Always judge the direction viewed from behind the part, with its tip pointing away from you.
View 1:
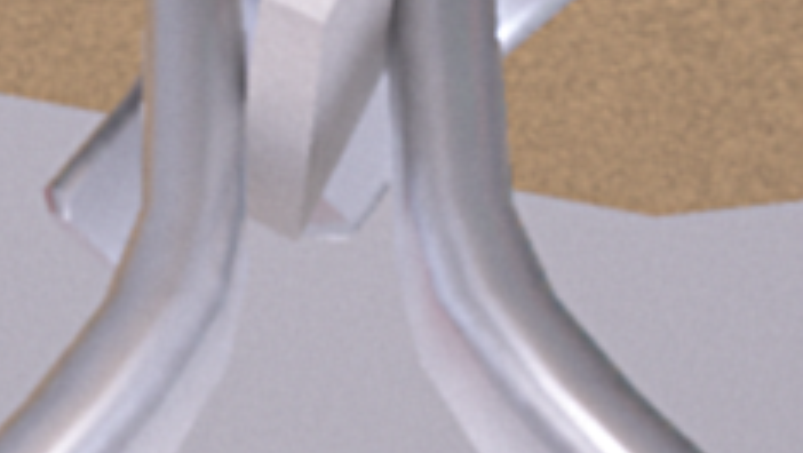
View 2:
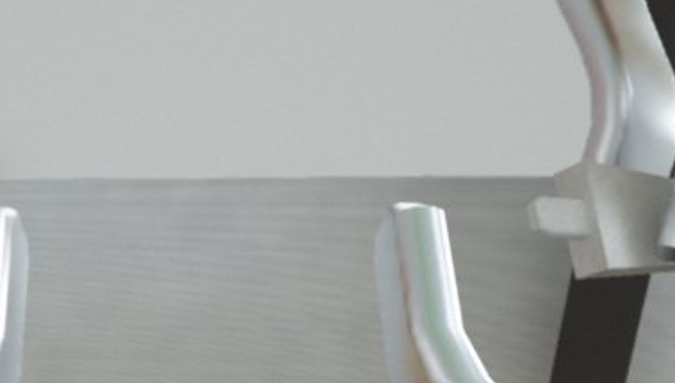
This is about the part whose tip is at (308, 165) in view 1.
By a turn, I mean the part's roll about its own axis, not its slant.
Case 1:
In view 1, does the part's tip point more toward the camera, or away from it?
Away
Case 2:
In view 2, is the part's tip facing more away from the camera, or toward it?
Toward
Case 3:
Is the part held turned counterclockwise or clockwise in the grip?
Clockwise
